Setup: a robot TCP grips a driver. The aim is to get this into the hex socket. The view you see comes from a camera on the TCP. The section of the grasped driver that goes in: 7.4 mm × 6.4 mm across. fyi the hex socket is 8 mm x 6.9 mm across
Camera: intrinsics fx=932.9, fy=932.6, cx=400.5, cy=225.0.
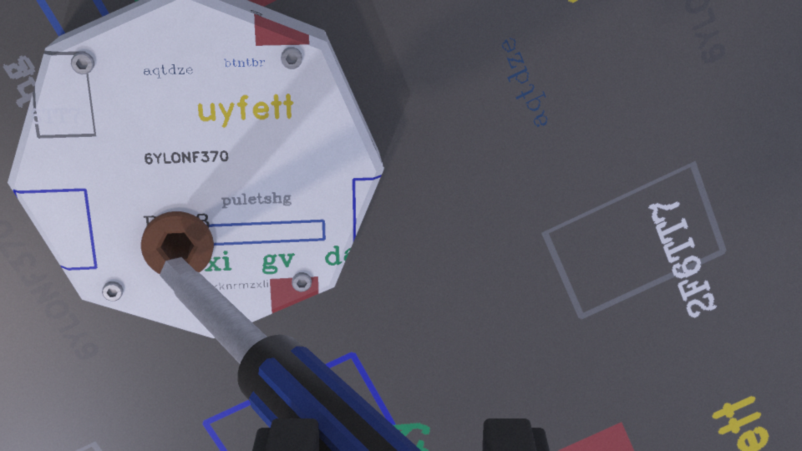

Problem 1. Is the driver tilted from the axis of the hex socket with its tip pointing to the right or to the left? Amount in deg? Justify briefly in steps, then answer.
Tip at (174, 271)
50 mm back along its center line: (264, 361)
If it were straight, that would be at (143, 385)
The difference has a component of 111.0 px to the right
At about 5.38 px/mm, that's 111.0 / 5.38 = 20.6 mm
Its tail end leans asin(20.6 / 50) = 24° that way, so its tip points to the left
Answer: left, 24 degrees
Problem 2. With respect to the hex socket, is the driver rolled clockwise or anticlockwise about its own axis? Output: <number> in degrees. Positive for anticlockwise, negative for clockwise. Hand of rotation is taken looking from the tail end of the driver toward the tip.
0
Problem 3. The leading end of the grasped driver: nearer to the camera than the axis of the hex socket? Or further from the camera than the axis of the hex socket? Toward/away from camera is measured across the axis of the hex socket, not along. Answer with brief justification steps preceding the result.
Tip at (174, 271), hex socket at (176, 247)
Gap along the axis ≈ 7.4 mm
Pushed straight in, it lands at (177, 258)
Its miss has a component of 9.7 px further from the camera
Scale that way ≈ 3.79 px/mm
Offset = 9.7 / 3.79 = 2.6 mm
Answer: further
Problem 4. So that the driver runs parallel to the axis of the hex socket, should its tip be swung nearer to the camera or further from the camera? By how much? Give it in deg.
nearer, 10 degrees
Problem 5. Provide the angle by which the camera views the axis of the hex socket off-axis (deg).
24 degrees
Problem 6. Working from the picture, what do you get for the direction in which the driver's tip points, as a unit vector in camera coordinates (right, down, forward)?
[-0.54, -0.31, 0.79]
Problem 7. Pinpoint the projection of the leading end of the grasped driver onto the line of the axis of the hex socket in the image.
(173, 260)
